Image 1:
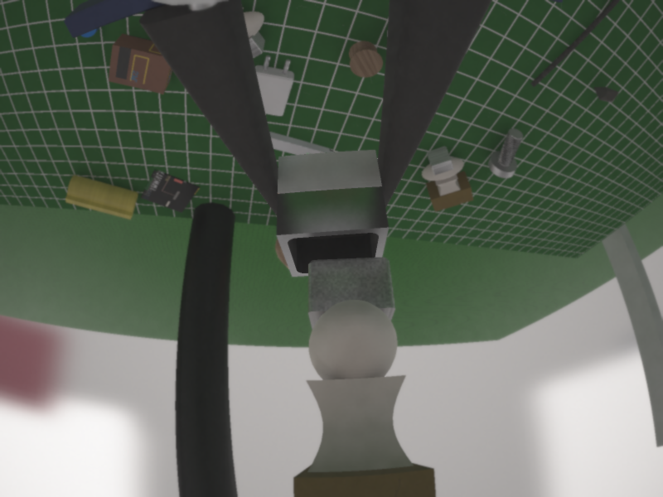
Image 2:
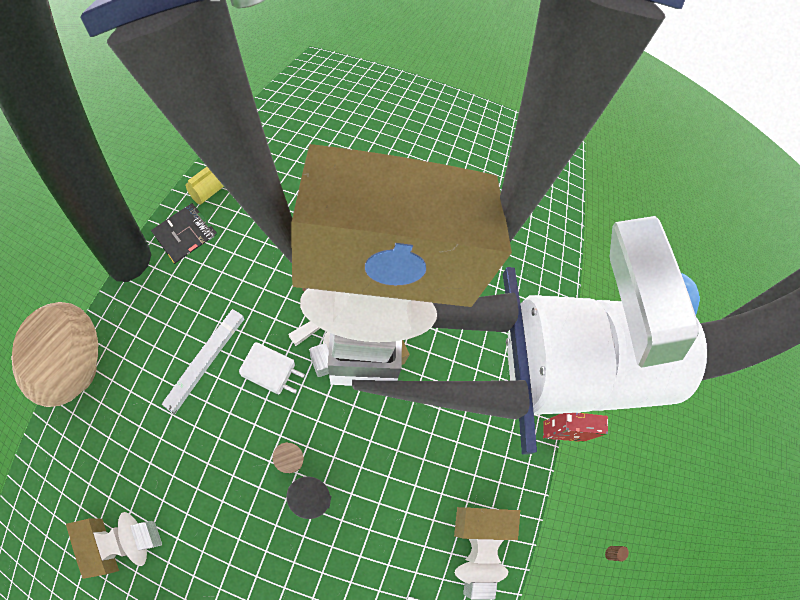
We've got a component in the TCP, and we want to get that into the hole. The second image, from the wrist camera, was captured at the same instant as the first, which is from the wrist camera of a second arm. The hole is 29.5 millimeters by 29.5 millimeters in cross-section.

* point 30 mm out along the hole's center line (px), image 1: (340, 339)
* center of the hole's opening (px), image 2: (365, 333)

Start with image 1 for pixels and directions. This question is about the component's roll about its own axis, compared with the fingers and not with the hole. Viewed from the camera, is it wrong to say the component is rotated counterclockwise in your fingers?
Yes

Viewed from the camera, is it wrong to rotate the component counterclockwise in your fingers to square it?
No
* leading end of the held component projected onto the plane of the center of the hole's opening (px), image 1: (346, 257)
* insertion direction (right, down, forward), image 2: [-0.11, 0.47, 0.88]
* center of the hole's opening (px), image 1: (334, 255)
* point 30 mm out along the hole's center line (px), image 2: (368, 305)

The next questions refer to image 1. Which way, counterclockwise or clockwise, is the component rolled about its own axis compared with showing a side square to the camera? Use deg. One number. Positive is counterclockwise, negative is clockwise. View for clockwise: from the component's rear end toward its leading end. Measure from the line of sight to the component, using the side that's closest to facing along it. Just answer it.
-2.4
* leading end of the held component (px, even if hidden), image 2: (361, 335)
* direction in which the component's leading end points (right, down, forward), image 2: [-0.21, 0.48, 0.85]
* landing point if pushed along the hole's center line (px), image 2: (360, 341)

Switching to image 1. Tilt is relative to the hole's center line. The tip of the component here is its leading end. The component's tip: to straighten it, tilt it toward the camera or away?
Toward, by 6.0°.

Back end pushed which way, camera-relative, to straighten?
Away from the camera.

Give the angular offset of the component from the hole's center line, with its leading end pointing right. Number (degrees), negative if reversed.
1.3

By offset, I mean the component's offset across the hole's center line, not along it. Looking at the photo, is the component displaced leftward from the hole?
No

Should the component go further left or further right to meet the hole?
left
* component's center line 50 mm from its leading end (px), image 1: (356, 423)
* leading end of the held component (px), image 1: (348, 276)
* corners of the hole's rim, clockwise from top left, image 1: (286, 238), (379, 232), (373, 268), (297, 273)

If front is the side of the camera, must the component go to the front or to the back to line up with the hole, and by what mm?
To the front, 2 mm.

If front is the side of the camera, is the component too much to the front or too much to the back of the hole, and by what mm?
Too much to the back, 2 mm.
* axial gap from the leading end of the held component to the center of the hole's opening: 7 mm
